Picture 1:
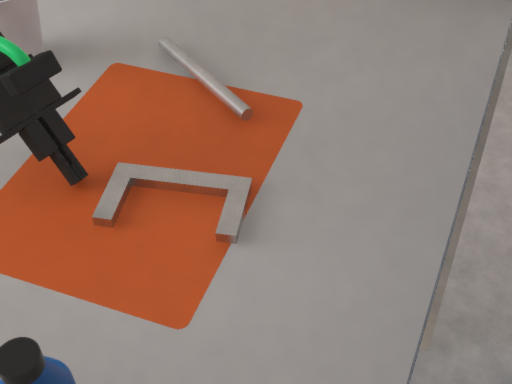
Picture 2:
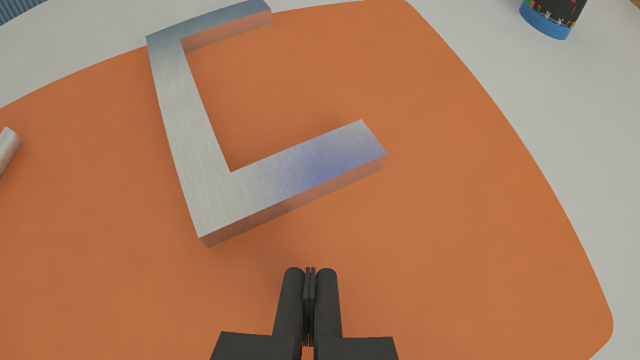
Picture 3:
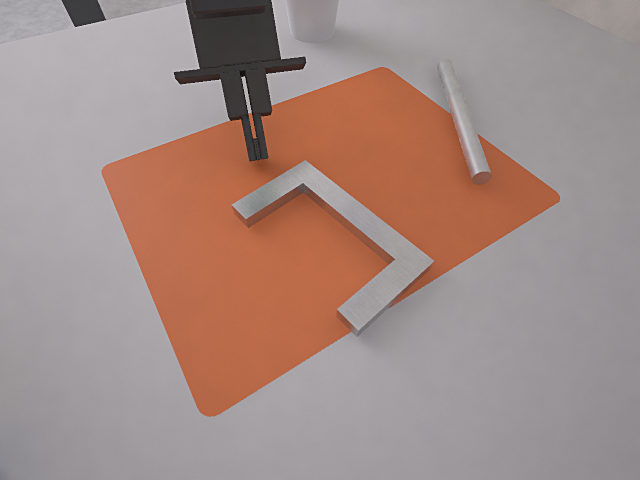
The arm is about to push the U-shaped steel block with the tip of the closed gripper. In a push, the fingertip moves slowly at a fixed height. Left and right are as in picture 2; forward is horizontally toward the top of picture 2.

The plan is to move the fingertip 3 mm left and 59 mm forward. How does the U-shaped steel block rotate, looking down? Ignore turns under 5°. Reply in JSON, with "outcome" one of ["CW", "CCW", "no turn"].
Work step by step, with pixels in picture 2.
The push goes from (310, 290) to (304, 155).
In picture 2, it goes mostly up.
The center of mass is at (215, 93).
The push's line passes right of the center of mass.
Pushing up, right of the center of mass, turns it counterclockwise.
Answer: {"outcome": "CCW"}
